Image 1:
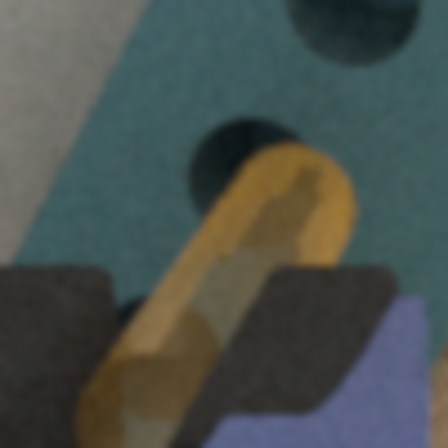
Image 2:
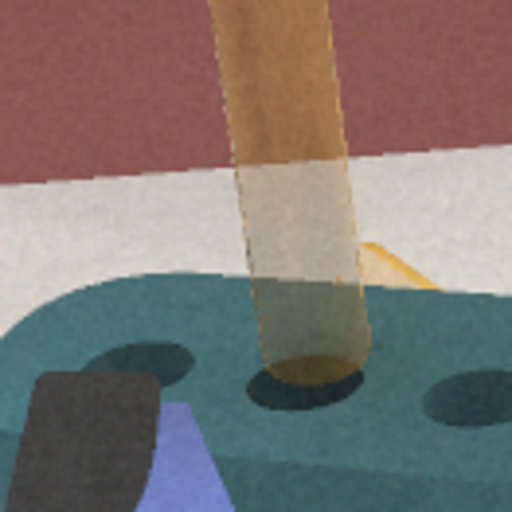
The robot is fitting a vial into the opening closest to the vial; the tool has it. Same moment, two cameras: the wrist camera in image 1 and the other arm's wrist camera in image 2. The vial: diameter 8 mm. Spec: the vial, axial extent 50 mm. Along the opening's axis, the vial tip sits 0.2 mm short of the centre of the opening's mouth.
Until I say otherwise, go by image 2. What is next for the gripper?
Move the vial 1 mm left and 3 mm toward the camera. Then slide it straight in.
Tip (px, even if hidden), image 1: [295, 203]
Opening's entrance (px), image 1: [253, 182]
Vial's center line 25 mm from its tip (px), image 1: [235, 300]
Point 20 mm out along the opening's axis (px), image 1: [203, 256]
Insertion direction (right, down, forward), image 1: [-0.01, -0.33, 0.94]
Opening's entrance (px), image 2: [304, 382]
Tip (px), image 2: [318, 362]
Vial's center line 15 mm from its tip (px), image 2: [292, 174]
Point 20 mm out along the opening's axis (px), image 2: [268, 128]
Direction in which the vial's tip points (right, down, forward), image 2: [0.13, 0.84, 0.53]
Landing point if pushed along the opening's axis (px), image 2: [318, 363]
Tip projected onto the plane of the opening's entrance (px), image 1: [296, 203]
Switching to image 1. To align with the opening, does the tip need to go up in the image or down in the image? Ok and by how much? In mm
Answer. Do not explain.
1 mm up
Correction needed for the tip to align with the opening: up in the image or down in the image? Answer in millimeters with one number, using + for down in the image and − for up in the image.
-1
